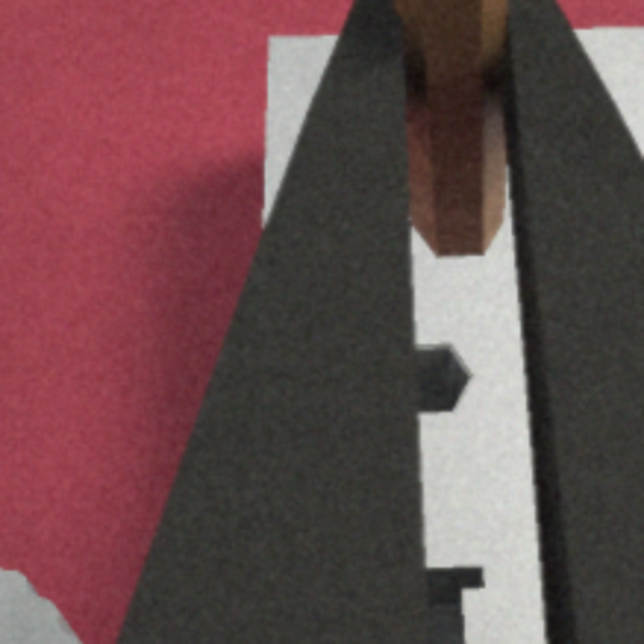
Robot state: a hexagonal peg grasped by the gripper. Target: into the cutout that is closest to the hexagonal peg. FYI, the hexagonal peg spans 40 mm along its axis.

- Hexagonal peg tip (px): (458, 222)
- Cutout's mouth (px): (431, 378)
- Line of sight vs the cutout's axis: 23.5°
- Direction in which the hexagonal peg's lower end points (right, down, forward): [0.04, 0.66, 0.75]
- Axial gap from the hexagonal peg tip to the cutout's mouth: 45 mm
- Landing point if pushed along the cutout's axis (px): (447, 398)
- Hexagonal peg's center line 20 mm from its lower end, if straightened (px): (464, 112)
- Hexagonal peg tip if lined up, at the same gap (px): (438, 199)

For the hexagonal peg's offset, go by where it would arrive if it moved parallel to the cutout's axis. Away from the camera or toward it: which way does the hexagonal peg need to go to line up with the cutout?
away

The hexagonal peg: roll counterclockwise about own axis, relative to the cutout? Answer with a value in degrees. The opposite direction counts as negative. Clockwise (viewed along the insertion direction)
0.0

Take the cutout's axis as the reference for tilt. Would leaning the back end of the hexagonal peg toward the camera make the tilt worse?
No

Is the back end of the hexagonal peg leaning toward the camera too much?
No

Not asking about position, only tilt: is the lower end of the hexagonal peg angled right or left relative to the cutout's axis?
Right

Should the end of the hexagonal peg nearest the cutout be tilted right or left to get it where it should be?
left
